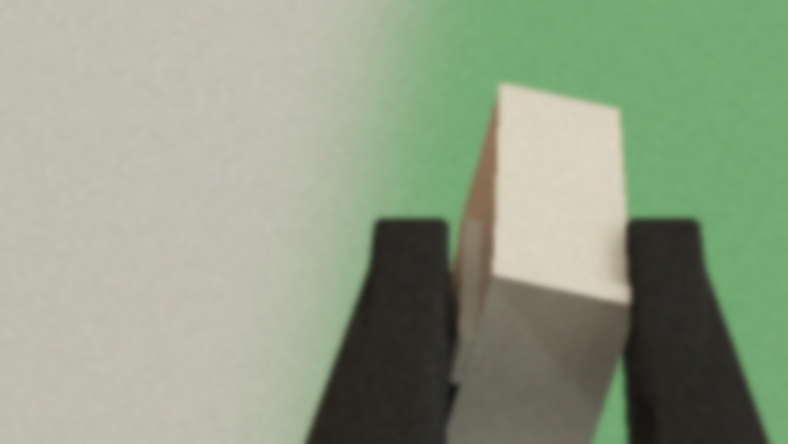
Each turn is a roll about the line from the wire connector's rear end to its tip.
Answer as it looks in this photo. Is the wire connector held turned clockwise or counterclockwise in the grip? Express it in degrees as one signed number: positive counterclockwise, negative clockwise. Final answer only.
-15
